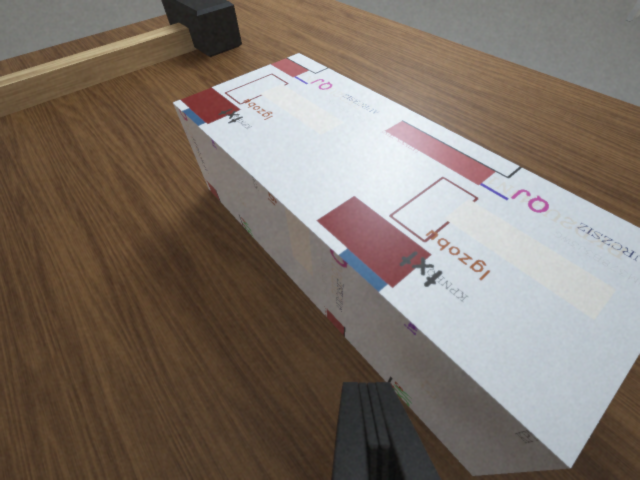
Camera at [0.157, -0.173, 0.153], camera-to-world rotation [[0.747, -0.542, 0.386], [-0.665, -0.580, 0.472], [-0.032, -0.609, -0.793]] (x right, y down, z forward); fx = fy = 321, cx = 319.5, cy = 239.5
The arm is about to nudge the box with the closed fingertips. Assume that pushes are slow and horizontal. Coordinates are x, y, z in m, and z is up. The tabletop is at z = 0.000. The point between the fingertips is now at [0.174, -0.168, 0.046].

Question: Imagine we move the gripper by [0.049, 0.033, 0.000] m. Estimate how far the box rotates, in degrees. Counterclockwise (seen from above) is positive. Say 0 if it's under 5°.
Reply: 13

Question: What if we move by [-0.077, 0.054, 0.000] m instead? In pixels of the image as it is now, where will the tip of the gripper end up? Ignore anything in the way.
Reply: [30, 467]

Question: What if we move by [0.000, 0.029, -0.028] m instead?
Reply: [308, 371]

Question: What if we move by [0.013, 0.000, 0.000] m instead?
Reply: [396, 387]

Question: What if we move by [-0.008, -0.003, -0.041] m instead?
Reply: [348, 461]
